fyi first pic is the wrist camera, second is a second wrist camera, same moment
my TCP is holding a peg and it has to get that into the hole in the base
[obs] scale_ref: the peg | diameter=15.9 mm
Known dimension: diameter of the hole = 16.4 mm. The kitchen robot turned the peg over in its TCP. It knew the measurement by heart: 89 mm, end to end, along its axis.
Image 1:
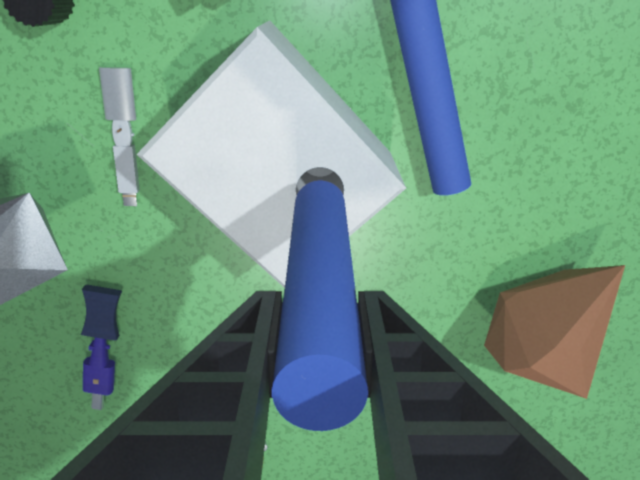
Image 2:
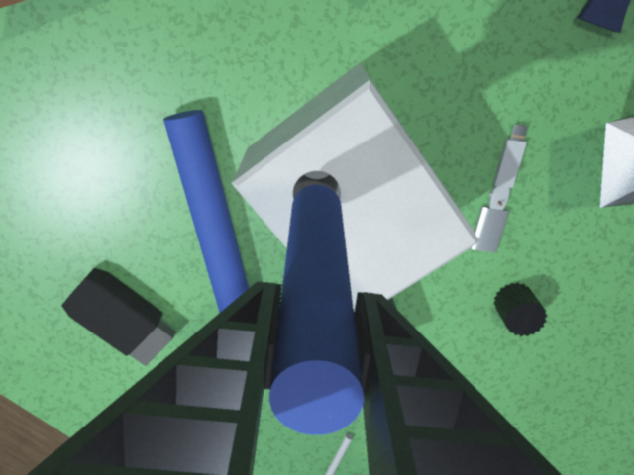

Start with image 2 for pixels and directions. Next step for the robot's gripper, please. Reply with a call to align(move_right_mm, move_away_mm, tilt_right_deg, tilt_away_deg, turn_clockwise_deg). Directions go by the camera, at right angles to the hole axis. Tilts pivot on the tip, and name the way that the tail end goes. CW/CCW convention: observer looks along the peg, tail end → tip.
align(0.0, 0.0, 0, 0, 0)
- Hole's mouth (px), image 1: x=319, y=190
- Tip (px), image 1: x=319, y=204
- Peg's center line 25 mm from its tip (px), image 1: x=319, y=237
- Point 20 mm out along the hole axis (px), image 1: x=319, y=212
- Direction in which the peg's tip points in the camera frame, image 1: [0.00, -0.41, 0.91]
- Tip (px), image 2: x=316, y=208
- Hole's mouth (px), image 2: x=316, y=193
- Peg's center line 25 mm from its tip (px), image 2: x=316, y=240
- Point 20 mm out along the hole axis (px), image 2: x=316, y=215
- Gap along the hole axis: 13.7 mm
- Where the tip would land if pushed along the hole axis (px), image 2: x=316, y=193
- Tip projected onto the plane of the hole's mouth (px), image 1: x=319, y=190
